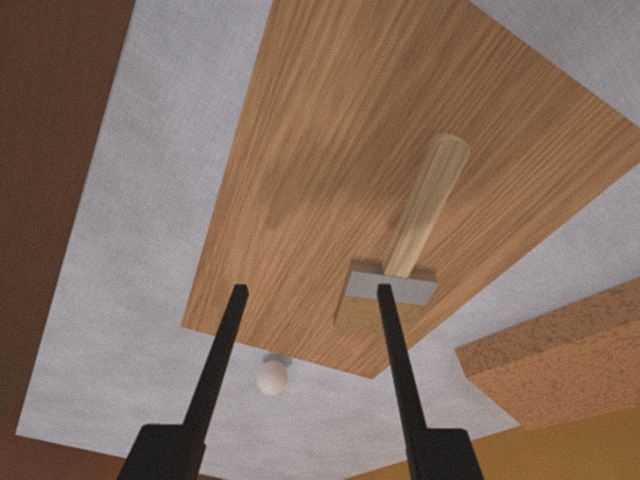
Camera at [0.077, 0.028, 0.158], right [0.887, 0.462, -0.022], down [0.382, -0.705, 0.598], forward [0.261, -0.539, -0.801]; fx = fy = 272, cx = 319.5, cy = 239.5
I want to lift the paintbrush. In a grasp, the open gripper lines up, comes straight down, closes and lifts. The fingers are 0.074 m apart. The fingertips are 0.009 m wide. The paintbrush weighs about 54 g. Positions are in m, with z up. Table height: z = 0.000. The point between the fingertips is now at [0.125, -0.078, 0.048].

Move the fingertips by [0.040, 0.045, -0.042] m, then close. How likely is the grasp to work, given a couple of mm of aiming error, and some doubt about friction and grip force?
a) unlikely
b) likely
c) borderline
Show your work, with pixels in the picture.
Open fingertips: [344, 220] and [459, 218]
Their height above the table: 0.007 m
Way in: clear.
The fingers overlap it by 0.005 m from their tips.
Width at the pads: 0.018 m
Once gripped, the pads press on it head-on.
Weight: about 54 g
Center of mass: [391, 278], 0.055 m horizontally from the middle of where it's gripped
The pads can hold that.
Answer: b

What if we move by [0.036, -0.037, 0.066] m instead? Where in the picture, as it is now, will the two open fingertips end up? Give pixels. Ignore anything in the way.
[263, 455] and [414, 458]

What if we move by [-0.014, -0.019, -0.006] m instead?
[220, 291] and [338, 291]

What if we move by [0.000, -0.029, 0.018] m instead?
[225, 341] and [352, 341]

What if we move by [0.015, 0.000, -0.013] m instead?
[275, 280] and [393, 280]
